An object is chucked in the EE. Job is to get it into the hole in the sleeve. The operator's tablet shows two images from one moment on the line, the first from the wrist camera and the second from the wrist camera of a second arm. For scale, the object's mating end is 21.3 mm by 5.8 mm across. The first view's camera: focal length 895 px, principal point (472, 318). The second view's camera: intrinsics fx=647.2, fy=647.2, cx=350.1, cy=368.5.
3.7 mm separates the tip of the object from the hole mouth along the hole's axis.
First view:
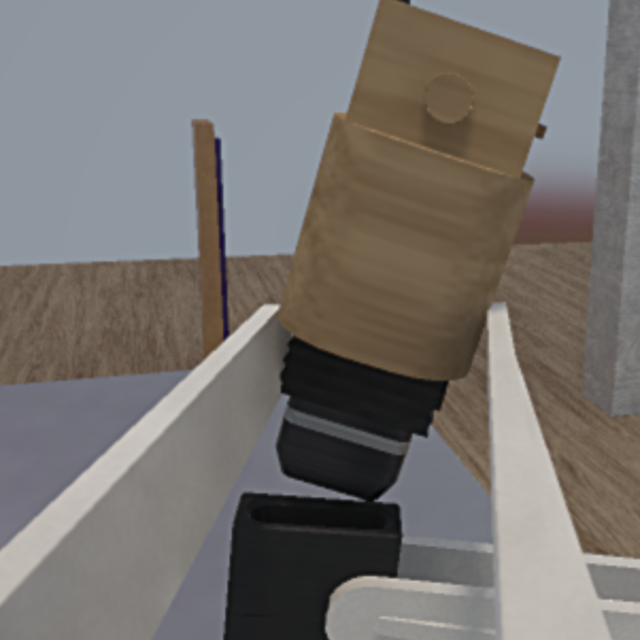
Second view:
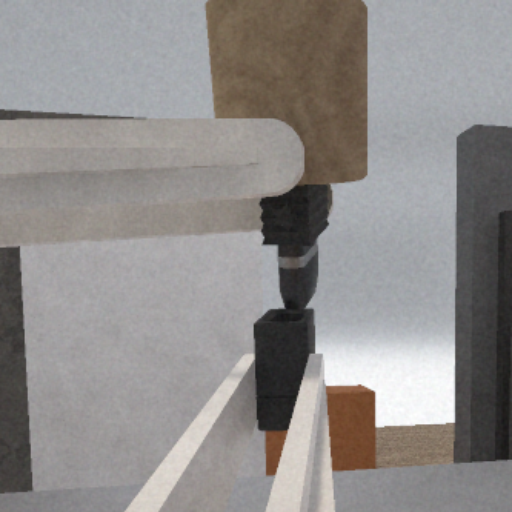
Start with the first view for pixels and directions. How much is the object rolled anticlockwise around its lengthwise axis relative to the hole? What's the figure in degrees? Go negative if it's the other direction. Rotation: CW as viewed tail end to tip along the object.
-7.0

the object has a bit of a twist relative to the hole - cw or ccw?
cw

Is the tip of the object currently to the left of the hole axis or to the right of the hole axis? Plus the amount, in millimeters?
Right, 1.1 mm

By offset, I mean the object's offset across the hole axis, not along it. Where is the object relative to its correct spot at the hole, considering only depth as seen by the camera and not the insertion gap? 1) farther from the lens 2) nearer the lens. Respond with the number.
1

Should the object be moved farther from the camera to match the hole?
No

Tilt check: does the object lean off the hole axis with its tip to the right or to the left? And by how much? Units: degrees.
Left, 10.1°

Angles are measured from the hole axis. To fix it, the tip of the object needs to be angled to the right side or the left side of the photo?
It needs to be angled to the right side.
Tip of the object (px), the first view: (330, 483)
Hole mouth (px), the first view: (320, 512)
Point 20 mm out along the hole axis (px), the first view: (332, 400)
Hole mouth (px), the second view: (286, 314)
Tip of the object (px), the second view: (300, 299)
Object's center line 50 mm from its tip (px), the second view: (290, 57)
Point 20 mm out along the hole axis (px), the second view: (284, 226)
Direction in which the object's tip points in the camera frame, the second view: [0.01, 0.93, 0.37]
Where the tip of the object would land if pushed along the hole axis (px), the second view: (301, 315)
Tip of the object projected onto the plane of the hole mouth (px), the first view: (328, 503)
